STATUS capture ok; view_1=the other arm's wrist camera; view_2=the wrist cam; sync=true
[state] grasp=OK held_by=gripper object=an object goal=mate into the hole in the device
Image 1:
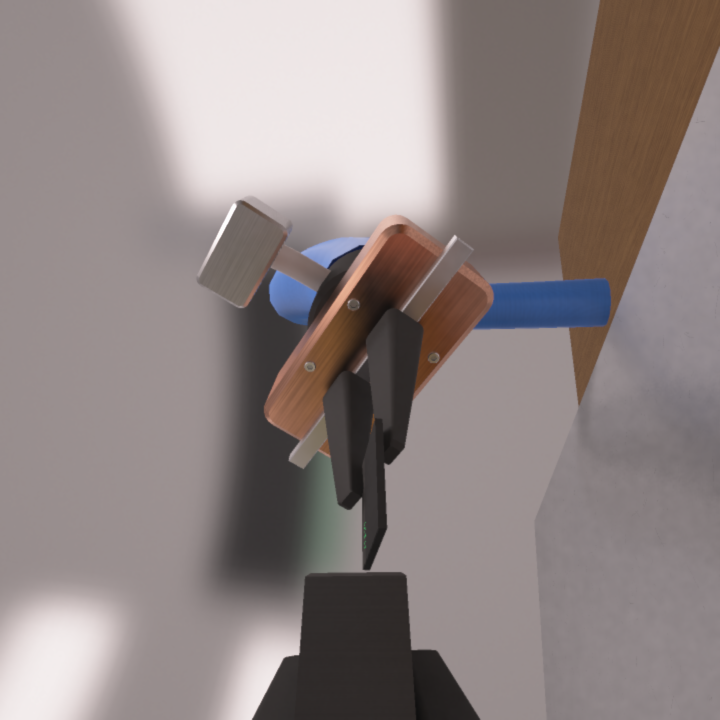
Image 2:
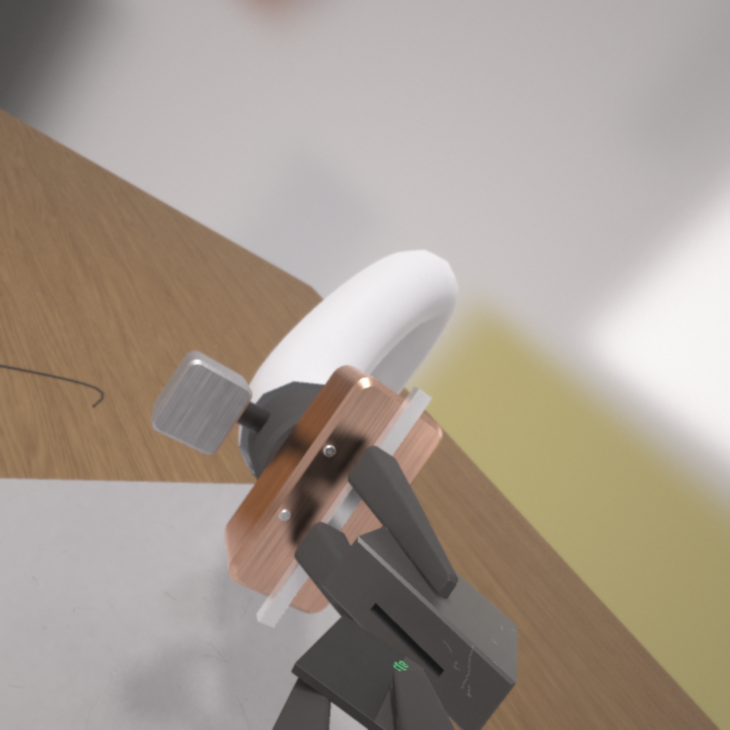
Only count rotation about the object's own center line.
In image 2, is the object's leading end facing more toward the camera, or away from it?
Away
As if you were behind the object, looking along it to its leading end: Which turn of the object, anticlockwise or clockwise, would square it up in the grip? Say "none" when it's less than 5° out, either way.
Anticlockwise
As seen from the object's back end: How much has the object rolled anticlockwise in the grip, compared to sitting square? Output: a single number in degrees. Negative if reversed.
-27
